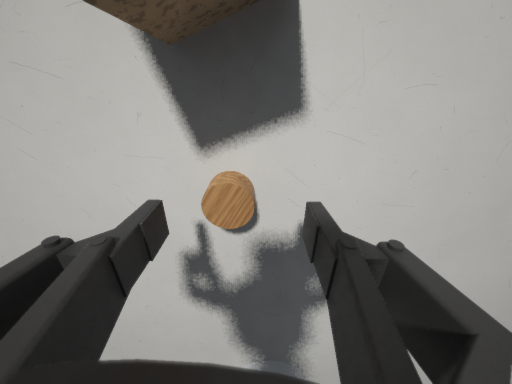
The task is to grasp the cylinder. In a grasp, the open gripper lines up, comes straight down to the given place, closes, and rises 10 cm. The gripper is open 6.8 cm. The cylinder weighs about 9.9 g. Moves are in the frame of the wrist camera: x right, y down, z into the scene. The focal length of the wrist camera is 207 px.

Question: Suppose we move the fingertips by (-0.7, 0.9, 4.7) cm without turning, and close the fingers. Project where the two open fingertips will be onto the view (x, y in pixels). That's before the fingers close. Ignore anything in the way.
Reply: (184, 222) and (278, 223)

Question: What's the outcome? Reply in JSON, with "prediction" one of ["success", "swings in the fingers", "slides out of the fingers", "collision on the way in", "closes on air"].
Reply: {"prediction": "slides out of the fingers"}
